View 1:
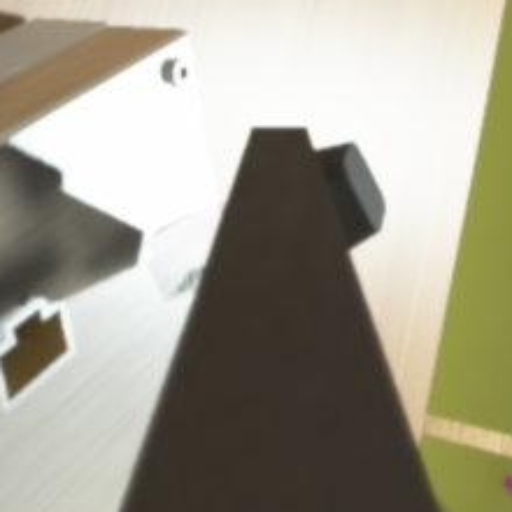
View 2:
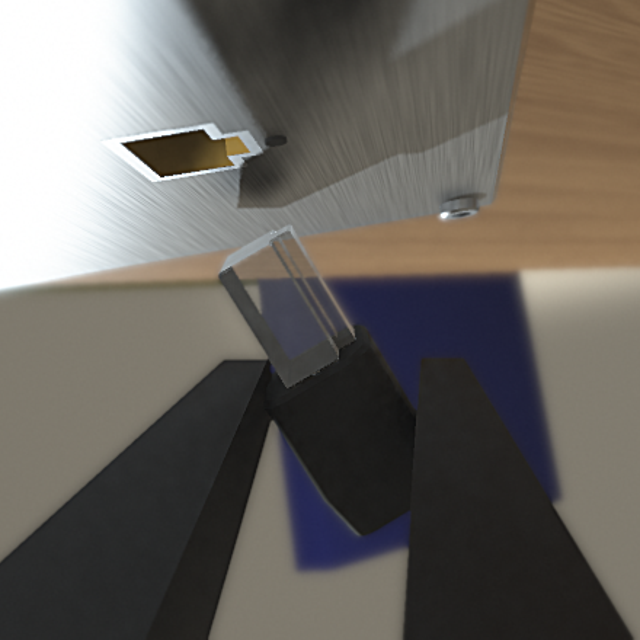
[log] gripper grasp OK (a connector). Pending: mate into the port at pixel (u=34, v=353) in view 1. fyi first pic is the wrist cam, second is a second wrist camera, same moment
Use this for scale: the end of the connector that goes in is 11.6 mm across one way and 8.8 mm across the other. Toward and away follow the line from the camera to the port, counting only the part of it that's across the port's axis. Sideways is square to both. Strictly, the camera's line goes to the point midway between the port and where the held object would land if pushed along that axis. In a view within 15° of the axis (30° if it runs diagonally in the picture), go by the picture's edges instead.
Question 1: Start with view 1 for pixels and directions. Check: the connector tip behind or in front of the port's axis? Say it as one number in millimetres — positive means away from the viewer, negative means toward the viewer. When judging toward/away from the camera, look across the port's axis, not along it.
18.2

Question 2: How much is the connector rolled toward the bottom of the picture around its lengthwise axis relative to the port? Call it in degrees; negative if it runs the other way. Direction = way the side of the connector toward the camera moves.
-1

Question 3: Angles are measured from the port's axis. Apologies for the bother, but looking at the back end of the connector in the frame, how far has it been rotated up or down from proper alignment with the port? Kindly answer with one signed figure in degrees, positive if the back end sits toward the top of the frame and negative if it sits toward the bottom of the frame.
+29°

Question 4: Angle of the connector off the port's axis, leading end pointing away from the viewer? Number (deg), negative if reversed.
-3

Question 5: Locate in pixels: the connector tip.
(166, 266)

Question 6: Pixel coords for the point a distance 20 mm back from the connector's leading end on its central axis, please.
(280, 220)

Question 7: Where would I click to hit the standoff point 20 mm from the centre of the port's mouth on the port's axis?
(148, 385)

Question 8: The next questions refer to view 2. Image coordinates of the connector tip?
(246, 250)

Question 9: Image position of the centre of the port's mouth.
(180, 154)

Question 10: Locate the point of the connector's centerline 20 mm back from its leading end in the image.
(336, 395)

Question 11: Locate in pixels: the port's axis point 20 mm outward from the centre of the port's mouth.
(206, 376)

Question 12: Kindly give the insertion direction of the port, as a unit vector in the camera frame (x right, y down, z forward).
[-0.18, -0.96, 0.21]

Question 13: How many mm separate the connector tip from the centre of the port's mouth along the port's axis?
4.8 mm

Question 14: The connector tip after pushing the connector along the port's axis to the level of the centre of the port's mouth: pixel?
(241, 209)

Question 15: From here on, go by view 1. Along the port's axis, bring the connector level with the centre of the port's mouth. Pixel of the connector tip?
(142, 261)
